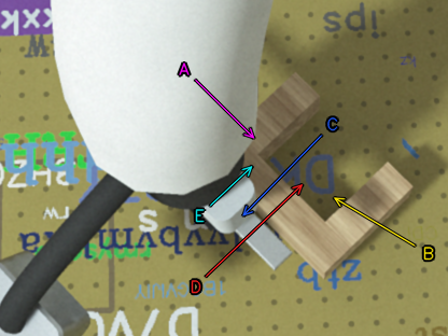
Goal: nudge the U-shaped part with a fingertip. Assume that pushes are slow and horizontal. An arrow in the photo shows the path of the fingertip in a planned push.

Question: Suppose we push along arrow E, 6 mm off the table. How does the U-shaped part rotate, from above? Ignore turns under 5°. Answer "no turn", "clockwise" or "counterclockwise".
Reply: clockwise
